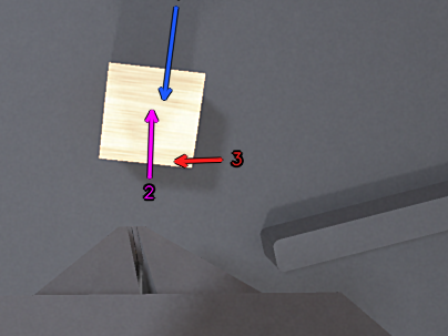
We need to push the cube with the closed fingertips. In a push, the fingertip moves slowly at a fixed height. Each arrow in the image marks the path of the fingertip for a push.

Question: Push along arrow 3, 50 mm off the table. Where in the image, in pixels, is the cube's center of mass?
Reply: (146, 113)

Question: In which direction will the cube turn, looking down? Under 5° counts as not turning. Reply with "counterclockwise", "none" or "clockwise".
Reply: clockwise
